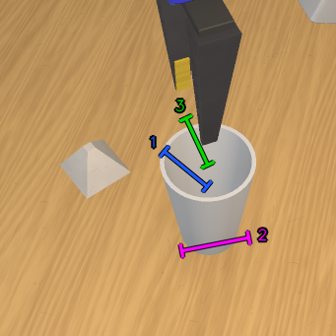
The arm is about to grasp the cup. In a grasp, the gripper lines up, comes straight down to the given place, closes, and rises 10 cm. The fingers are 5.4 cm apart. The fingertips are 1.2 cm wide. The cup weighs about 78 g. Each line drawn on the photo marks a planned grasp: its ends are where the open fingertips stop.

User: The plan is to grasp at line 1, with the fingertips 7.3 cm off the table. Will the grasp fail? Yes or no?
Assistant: No
